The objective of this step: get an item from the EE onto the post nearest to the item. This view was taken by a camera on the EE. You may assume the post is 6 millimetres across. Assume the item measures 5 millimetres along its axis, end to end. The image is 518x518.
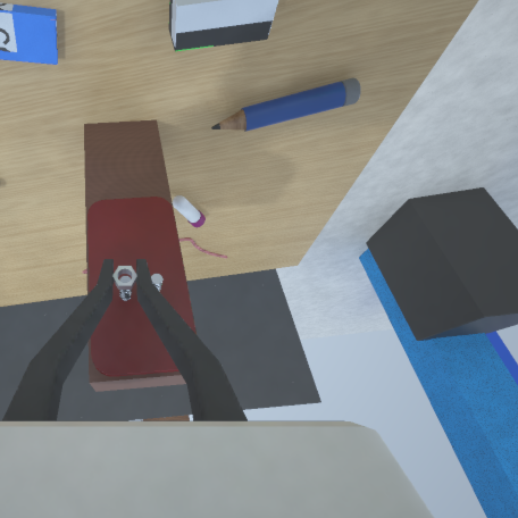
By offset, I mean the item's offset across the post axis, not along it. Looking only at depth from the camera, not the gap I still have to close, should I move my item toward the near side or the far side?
Toward the far side.
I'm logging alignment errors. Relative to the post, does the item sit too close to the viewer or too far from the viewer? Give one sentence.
It sits too close to the viewer.
